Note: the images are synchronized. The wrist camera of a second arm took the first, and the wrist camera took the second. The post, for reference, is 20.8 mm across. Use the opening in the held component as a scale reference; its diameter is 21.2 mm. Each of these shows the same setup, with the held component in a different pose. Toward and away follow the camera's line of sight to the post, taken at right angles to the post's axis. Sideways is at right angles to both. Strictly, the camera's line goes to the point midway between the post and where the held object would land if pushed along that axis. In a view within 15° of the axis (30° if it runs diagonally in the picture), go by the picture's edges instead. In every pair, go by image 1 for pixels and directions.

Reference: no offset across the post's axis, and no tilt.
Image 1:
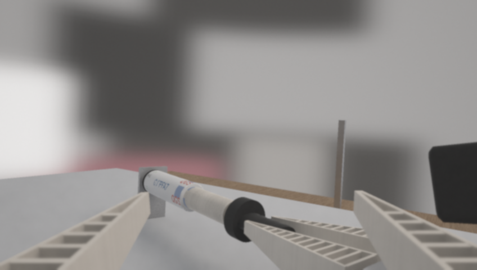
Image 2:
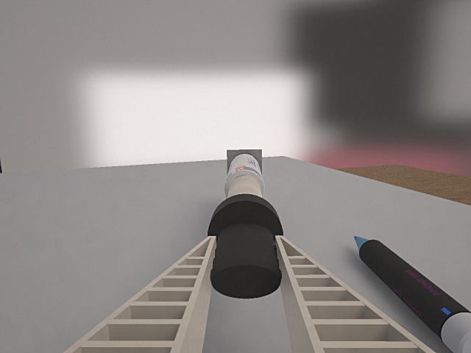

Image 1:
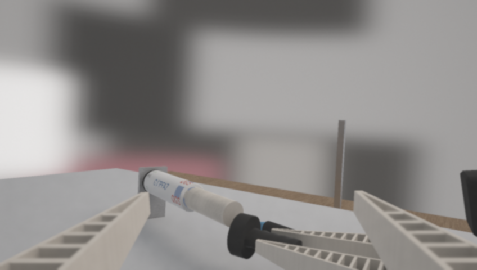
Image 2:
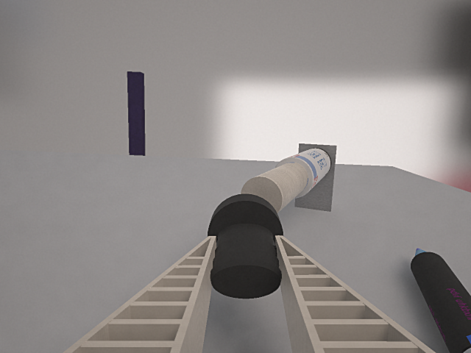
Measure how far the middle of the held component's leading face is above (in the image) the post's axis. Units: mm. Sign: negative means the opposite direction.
-11.8
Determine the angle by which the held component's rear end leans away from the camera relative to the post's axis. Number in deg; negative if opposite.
20
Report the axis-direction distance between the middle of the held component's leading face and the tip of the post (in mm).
10.9 mm

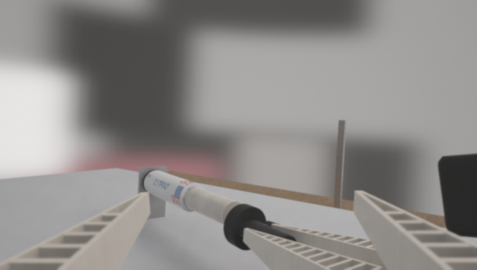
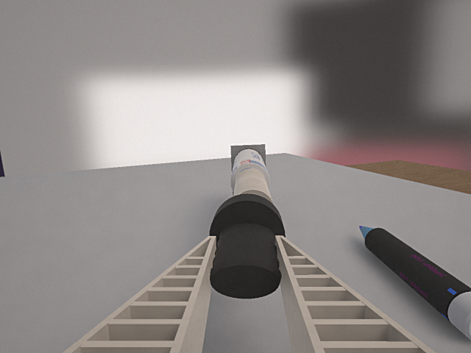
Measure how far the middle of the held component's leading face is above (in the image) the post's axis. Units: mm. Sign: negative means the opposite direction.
-4.7
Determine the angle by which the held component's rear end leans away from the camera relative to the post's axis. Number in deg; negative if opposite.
-2
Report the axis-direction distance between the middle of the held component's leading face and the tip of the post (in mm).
13.3 mm

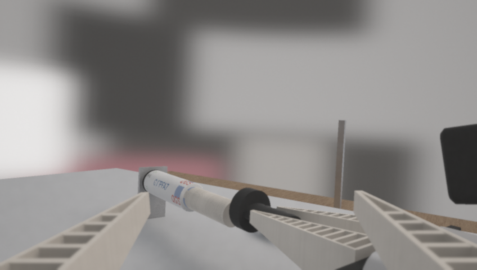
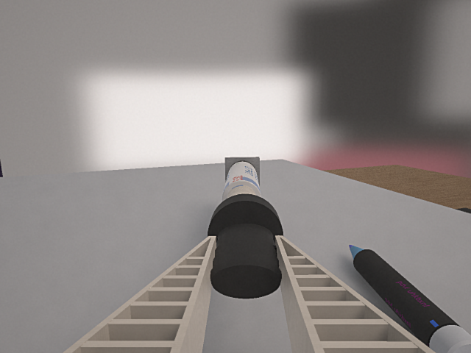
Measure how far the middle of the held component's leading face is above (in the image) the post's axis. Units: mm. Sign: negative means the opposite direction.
8.0
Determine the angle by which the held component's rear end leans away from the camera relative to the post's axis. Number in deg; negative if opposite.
0
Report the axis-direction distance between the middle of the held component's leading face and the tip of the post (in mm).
11.7 mm

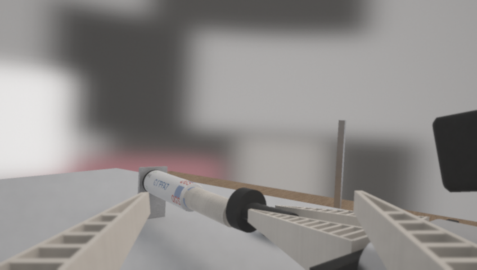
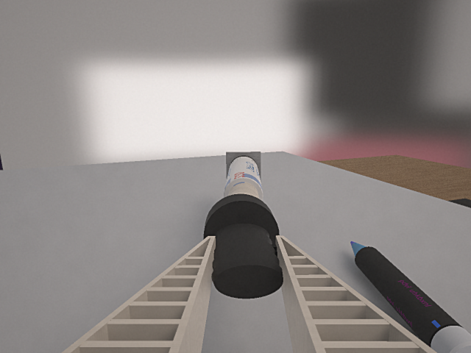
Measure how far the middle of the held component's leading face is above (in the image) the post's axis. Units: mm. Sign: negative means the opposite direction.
6.7
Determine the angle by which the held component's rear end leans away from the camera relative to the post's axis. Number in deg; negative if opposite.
3
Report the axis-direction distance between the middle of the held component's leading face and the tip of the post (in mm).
11.2 mm

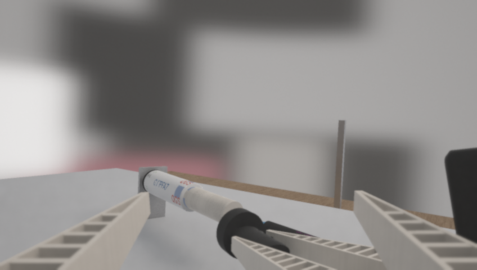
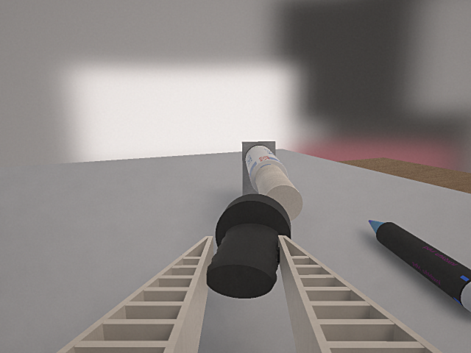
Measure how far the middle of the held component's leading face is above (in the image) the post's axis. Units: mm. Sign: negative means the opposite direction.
-9.5
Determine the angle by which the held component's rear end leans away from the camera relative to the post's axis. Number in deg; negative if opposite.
-10
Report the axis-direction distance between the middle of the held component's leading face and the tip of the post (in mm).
26.2 mm
